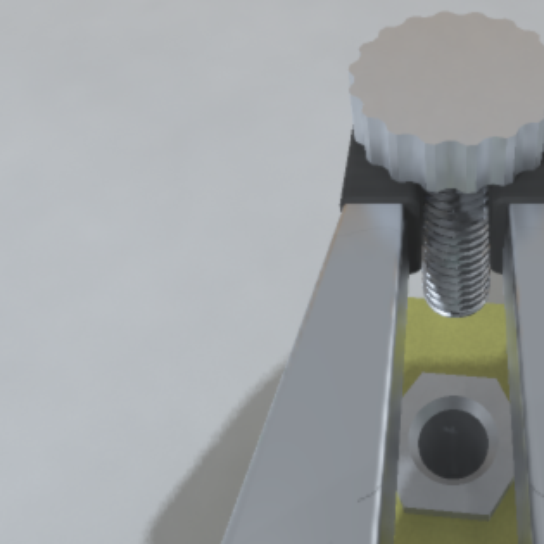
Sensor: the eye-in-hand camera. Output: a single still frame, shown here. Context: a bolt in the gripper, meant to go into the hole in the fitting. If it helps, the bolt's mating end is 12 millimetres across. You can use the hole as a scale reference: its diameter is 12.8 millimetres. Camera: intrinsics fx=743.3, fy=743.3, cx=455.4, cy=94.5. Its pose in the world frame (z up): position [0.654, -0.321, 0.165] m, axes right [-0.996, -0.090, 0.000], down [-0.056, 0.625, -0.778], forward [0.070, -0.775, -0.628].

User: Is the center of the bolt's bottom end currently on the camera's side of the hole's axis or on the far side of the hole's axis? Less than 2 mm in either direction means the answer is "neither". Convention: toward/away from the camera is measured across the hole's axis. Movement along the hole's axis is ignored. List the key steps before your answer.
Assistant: Lower end at (456, 290), hole at (453, 438)
Gap along the axis ≈ 23.7 mm
Pushed straight in, it lands at (456, 364)
Its miss has a component of 73.4 px away from the camera
Scale that way ≈ 5.05 px/mm
Offset = 73.4 / 5.05 = 14.5 mm
Answer: far side

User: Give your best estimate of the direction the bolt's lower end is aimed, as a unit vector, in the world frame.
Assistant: [0.00, -0.02, -1.00]

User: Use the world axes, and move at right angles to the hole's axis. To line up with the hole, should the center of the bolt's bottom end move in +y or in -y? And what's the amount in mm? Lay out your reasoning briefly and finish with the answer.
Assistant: Move right ≈ -0.6 mm, along [-1.00, -0.09, 0.00]
Move away from the camera ≈ -14.5 mm, along [0.09, -1.00, 0.00]
y: -0.6 × -0.09 + -14.5 × -1.0 = 14.6 mm
Answer: 14.6 mm +y

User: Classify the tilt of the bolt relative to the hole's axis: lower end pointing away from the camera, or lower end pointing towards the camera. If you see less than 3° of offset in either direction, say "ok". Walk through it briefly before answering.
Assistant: Lower end at (456, 290)
30 mm back along its center line: (456, 170)
If it were straight, that would be at (456, 167)
The difference has a component of 2.4 px towards the camera
At about 4.71 px/mm, that's 2.4 / 4.71 = 0.5 mm
Its top leans asin(0.5 / 30) = 1° that way, so its lower end points away from the camera
Answer: ok

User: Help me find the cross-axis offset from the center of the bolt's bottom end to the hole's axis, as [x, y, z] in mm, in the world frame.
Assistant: [-0.8, 14.5, 0.0]
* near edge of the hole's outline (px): (453, 474)
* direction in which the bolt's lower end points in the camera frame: [0.00, 0.77, 0.64]
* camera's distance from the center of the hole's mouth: 14.7 cm
